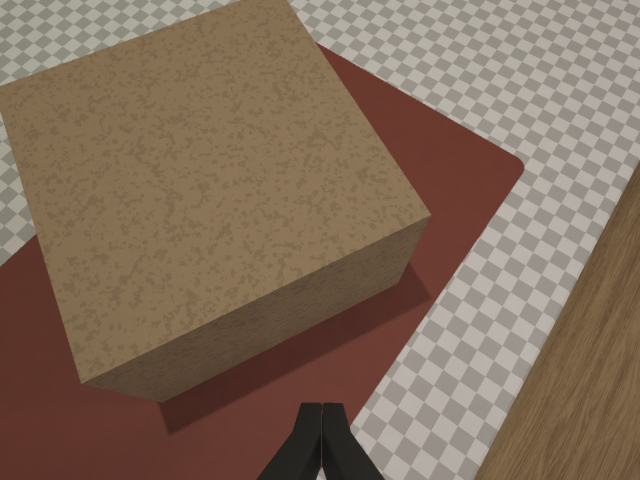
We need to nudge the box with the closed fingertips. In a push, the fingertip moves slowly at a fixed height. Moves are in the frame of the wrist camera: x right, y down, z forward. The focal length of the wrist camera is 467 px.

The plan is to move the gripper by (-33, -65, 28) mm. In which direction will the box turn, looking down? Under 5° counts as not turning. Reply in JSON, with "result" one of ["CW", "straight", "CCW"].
{"result": "straight"}

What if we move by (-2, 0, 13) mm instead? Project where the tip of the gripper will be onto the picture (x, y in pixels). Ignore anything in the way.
(316, 408)

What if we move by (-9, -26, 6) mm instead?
(298, 346)
